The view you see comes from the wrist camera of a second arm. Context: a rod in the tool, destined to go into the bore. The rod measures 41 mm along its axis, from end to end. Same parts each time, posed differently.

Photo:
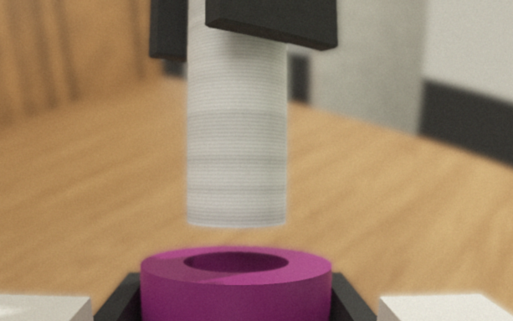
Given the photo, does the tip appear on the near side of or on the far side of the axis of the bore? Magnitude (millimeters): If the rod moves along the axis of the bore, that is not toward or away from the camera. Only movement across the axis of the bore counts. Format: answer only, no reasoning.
0.0 mm
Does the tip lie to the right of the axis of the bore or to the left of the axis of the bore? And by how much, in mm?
0.0 mm
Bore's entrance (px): (236, 260)

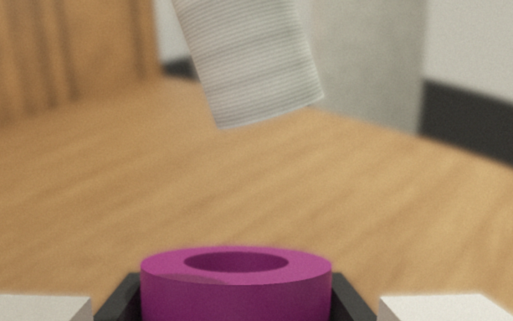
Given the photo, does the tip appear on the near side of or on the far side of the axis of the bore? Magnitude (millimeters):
Near side, 7.7 mm
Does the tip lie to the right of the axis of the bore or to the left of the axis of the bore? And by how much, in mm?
Right, 4.8 mm
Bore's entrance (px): (236, 260)

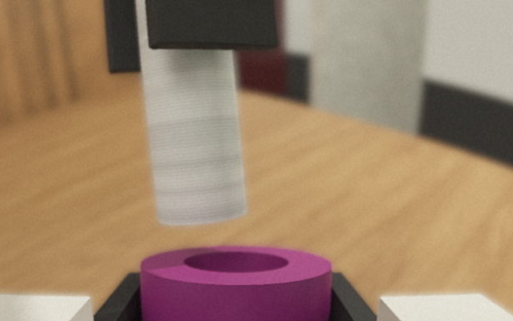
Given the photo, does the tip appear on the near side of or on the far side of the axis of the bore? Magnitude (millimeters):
Far side, 7.6 mm
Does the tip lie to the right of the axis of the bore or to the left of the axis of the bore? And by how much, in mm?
Left, 5.5 mm
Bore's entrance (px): (236, 260)

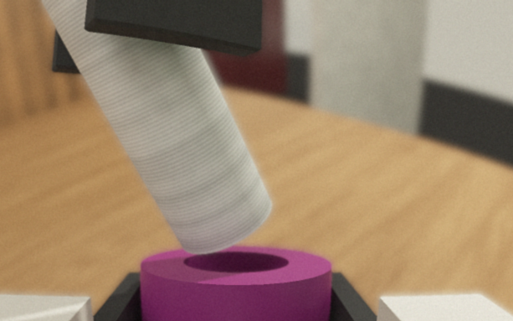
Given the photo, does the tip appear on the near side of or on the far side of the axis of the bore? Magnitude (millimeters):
Near side, 1.2 mm
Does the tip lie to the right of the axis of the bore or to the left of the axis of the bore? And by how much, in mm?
Left, 1.7 mm
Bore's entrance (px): (236, 260)

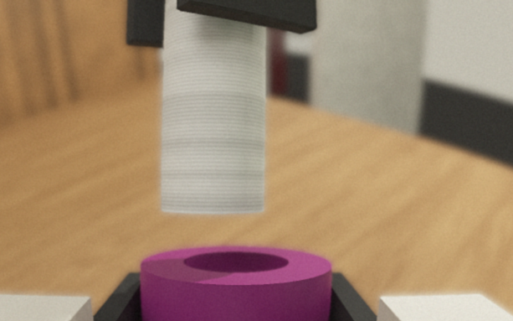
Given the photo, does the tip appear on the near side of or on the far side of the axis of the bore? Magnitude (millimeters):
Near side, 2.6 mm
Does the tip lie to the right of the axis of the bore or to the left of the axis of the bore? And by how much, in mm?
Left, 3.7 mm
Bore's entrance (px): (236, 260)

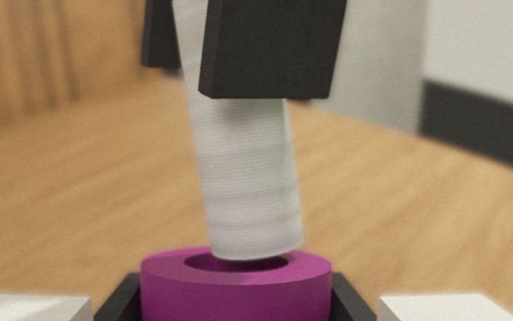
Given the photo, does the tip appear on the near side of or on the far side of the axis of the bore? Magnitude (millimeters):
Far side, 4.5 mm
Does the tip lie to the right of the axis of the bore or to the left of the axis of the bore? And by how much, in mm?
Right, 3.4 mm
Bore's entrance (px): (236, 260)

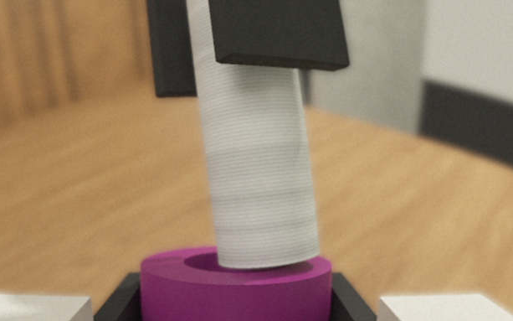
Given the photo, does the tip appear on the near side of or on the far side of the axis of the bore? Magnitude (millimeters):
Near side, 2.2 mm
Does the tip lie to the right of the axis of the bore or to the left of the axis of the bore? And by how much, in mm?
Right, 5.1 mm
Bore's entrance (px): (236, 260)

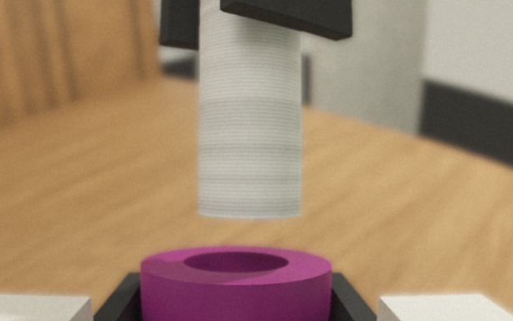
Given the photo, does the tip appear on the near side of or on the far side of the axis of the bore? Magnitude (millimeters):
Near side, 1.5 mm
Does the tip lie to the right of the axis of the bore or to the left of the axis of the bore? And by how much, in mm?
Right, 2.0 mm
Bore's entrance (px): (236, 260)
